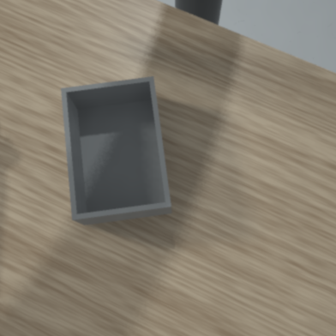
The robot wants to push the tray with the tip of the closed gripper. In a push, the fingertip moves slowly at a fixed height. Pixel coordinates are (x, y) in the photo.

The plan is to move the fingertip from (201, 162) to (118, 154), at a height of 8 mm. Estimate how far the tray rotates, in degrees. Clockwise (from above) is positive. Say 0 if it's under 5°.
0
